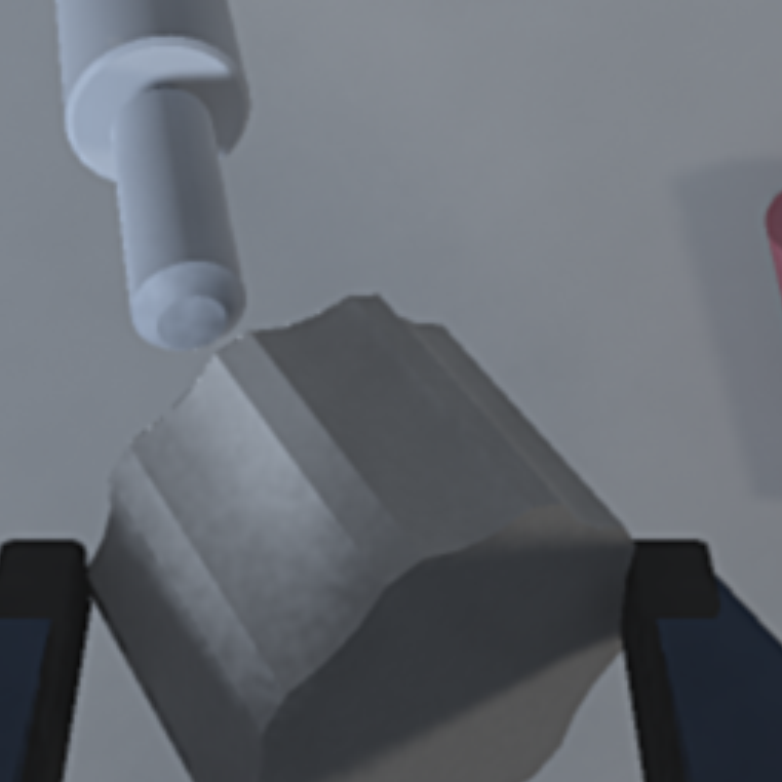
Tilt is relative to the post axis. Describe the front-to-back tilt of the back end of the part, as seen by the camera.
Leaning away from the camera
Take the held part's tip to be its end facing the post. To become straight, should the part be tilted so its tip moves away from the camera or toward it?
It should be tilted so its tip moves away from the camera.
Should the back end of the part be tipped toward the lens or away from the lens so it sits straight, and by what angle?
Toward the lens, 3°
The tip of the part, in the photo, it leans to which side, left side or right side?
left
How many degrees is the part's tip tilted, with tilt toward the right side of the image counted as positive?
-20°
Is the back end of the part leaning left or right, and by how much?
Right, 20°
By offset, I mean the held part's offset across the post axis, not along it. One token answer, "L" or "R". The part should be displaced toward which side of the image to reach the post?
L
